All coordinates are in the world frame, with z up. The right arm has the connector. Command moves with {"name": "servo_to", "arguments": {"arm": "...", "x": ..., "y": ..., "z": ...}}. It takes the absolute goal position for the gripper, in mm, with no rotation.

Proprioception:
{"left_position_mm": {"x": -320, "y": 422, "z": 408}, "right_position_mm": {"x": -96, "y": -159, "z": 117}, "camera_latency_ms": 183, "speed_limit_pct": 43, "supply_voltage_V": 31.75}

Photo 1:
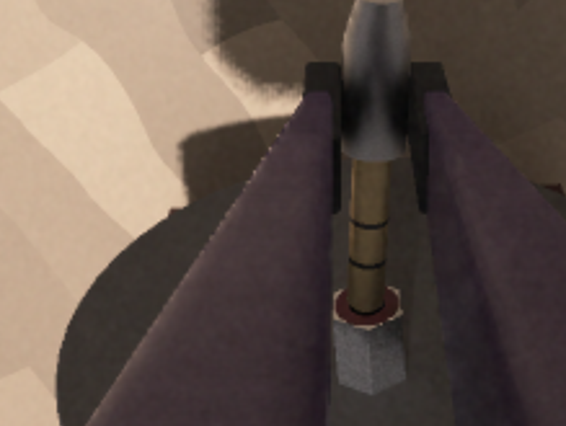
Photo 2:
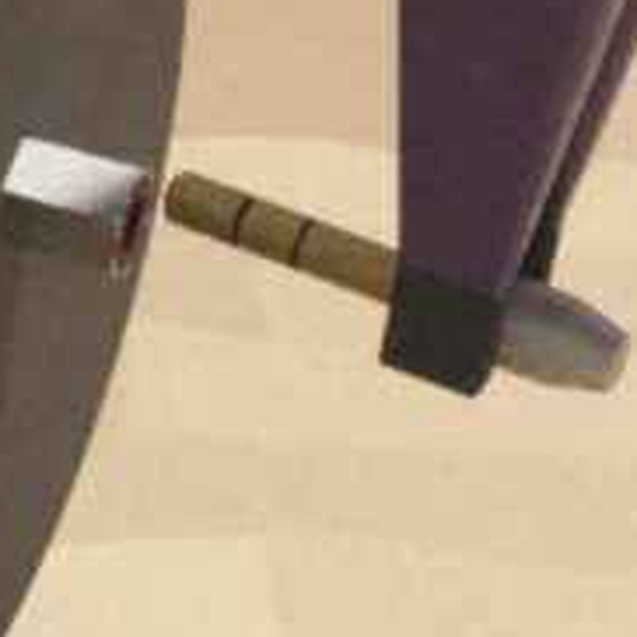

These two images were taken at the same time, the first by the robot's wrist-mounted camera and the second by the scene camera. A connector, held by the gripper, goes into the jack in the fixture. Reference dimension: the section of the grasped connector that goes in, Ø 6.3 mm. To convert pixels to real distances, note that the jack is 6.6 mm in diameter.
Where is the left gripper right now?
{"x": -320, "y": 422, "z": 408}
